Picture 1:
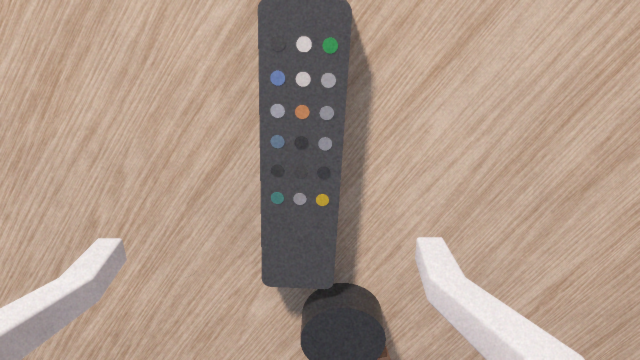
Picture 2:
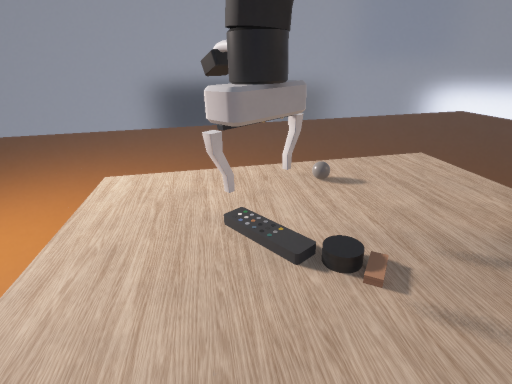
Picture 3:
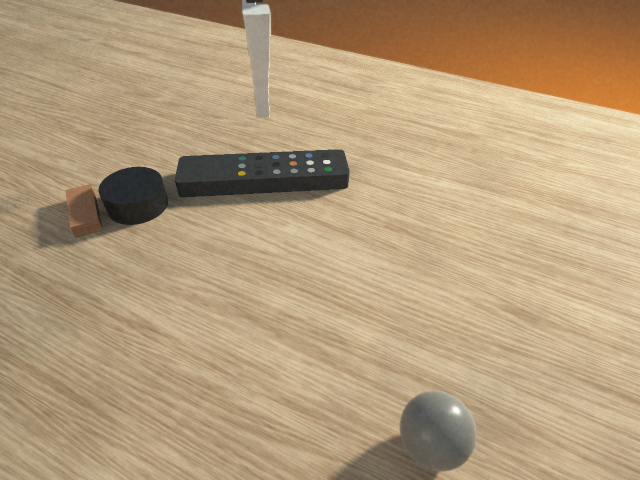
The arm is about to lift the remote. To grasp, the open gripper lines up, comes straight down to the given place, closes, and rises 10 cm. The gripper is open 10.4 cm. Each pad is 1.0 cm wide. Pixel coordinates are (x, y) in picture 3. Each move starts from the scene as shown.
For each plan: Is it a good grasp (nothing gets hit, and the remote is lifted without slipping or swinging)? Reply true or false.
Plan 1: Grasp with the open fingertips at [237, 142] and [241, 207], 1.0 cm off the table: true
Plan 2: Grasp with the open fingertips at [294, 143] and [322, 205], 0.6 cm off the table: true
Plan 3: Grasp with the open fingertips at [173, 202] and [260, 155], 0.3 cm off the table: false
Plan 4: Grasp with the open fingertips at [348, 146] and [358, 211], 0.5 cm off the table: false
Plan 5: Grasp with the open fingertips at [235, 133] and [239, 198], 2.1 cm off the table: false
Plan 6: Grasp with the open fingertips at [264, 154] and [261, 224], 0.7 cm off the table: true
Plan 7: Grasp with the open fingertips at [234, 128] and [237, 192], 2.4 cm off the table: false
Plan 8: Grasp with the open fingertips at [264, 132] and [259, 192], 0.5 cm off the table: true
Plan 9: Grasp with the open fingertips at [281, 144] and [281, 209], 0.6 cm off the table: true
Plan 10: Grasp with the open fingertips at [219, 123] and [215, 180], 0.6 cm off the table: false
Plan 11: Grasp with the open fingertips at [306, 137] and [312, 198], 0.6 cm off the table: true
